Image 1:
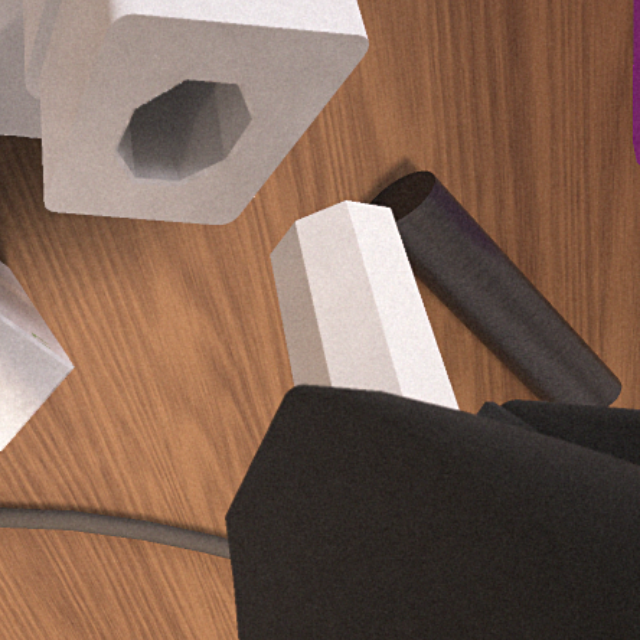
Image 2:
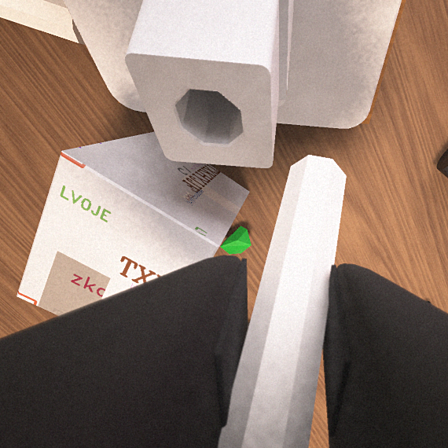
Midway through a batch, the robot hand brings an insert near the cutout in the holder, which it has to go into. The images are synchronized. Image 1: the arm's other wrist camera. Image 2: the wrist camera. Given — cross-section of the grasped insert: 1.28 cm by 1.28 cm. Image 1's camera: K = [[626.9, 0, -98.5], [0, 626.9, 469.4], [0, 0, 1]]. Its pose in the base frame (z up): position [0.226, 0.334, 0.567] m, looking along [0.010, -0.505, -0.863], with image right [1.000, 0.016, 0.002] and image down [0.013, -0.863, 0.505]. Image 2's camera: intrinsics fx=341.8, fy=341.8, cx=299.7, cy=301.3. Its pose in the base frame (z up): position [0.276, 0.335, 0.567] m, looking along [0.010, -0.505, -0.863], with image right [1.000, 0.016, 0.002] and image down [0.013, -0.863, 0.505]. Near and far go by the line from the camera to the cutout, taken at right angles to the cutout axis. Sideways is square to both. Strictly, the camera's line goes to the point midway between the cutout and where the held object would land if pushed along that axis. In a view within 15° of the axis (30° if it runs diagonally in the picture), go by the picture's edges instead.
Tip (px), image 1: [331, 247]
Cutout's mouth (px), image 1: [182, 137]
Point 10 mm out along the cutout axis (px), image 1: [192, 207]
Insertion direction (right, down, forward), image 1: [0.05, -0.94, 0.34]
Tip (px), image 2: [317, 180]
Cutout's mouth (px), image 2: [210, 120]
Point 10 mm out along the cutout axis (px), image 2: [203, 158]
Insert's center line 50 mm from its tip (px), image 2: [275, 389]
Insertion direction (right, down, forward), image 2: [0.05, -0.94, 0.34]
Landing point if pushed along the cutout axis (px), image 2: [317, 163]
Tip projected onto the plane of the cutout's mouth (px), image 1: [324, 215]
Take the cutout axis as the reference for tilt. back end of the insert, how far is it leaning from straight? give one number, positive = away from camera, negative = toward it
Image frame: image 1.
-12°
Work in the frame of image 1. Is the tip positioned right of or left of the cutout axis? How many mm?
Right, 13 mm
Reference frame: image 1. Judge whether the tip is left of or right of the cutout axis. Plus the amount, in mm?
Right, 13 mm
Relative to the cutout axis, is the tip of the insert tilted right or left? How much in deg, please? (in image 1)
0 deg
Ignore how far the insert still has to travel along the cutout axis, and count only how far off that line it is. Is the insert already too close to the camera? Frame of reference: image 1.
No
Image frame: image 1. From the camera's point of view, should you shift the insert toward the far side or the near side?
The near side
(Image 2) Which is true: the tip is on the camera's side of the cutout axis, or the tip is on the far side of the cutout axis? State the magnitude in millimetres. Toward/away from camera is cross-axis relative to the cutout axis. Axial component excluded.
Far side, 7 mm
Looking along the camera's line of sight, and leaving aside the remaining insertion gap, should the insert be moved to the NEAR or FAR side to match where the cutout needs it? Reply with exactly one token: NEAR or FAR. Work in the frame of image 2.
NEAR
